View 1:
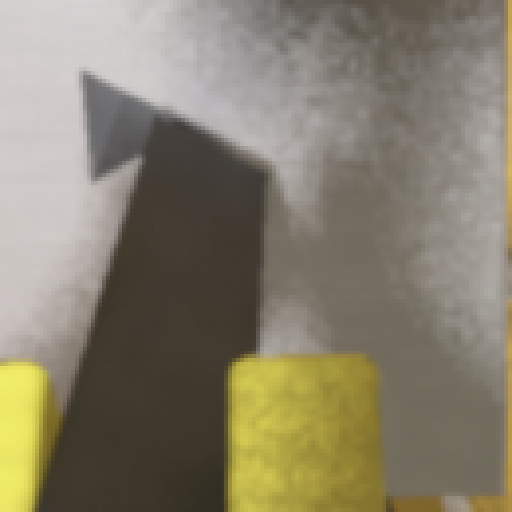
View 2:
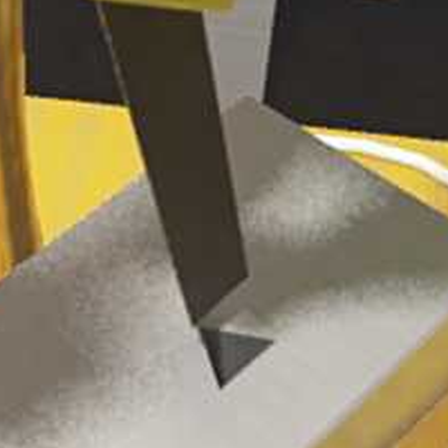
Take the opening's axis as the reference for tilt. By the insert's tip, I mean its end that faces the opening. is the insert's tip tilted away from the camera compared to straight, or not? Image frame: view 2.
yes

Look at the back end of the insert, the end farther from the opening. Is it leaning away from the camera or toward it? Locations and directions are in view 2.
Toward it

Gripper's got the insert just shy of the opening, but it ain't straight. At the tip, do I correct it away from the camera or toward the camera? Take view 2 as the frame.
Toward

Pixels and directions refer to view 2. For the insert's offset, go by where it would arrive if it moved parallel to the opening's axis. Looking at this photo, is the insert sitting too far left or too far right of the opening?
It's sitting too far left.

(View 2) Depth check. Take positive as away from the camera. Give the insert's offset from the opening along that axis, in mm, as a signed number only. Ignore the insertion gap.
+7

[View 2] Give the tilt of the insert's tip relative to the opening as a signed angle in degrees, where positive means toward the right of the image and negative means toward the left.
+7°

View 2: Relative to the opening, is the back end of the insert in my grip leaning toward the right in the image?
No

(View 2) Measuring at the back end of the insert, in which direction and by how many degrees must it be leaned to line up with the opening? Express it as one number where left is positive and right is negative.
-7°
